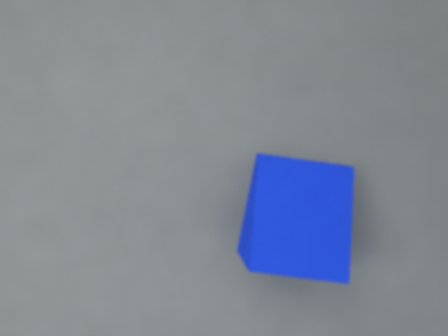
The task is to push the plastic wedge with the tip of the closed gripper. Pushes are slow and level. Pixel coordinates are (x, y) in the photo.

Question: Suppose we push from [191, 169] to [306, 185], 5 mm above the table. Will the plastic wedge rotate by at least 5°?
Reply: Yes

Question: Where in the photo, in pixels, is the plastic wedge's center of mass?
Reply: [295, 228]
